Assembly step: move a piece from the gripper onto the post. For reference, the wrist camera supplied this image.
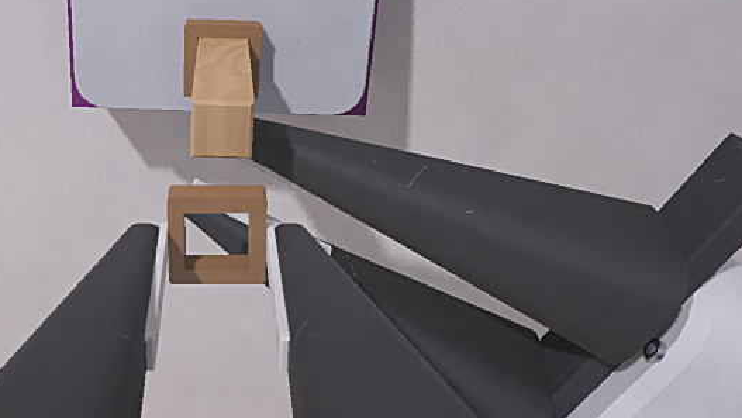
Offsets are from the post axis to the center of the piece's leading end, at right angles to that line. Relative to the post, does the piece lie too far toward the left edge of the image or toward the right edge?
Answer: It lies too far toward the left edge.
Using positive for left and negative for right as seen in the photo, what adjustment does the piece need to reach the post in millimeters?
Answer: -1 mm
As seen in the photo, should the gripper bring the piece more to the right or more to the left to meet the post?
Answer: It should bring it more to the right.
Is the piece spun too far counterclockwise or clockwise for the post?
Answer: Counterclockwise
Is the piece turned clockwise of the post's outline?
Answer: No.
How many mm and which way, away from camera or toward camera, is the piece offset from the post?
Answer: 19 mm away from the camera.
